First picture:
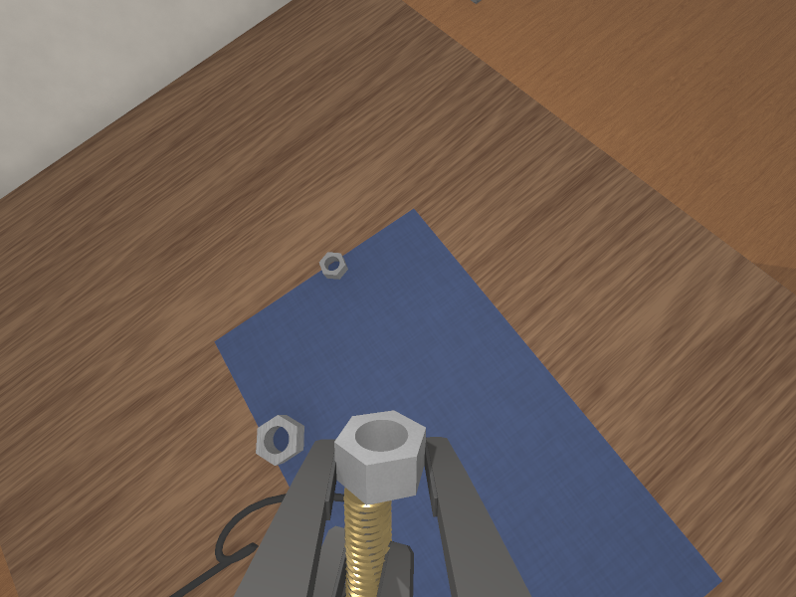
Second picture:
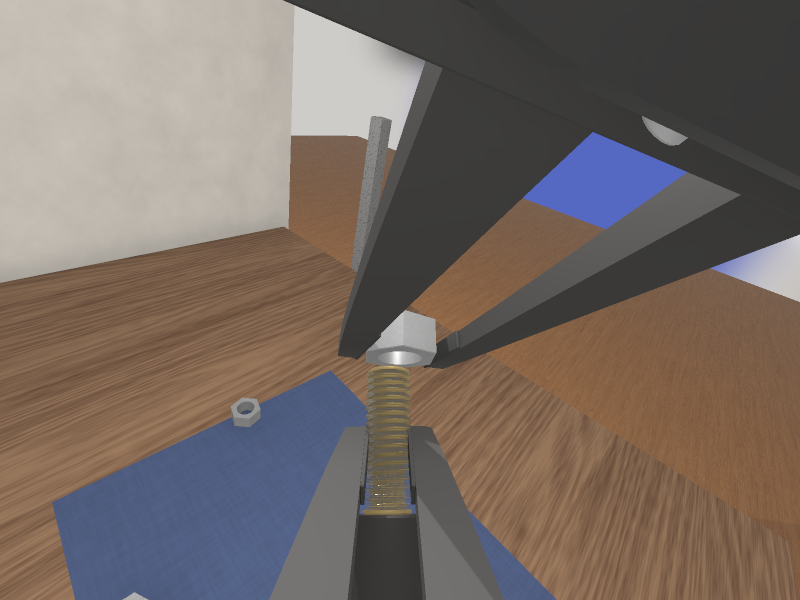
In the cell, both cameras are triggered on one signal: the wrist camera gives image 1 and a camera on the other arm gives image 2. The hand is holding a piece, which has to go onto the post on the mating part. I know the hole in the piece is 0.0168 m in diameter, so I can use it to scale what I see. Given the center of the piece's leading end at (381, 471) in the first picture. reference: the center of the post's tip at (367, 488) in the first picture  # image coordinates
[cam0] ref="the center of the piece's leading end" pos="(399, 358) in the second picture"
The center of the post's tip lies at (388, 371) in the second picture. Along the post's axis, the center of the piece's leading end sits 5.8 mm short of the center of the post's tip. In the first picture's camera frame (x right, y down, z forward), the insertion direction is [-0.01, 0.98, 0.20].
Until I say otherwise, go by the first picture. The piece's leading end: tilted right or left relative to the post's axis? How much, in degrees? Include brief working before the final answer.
Leading end at (381, 471)
10 mm back along its center line: (381, 444)
If it were straight, that would be at (381, 443)
The difference has a component of 0.1 px left
At about 3.15 px/mm, that's 0.1 / 3.15 = 0.0 mm
Its tail end leans asin(0.0 / 10) = 0° that way
=> 0°
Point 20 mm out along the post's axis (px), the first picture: (367, 432)
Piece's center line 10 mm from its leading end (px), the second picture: (400, 333)
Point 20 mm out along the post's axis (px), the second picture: (389, 322)
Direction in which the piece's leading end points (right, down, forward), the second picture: [-0.01, 0.90, -0.44]
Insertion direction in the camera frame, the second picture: [0.01, 0.88, -0.48]
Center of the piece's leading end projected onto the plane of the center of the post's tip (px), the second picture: (399, 373)
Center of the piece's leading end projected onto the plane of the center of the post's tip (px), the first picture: (381, 487)
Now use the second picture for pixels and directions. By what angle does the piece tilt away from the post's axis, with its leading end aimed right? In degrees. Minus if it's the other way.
-1
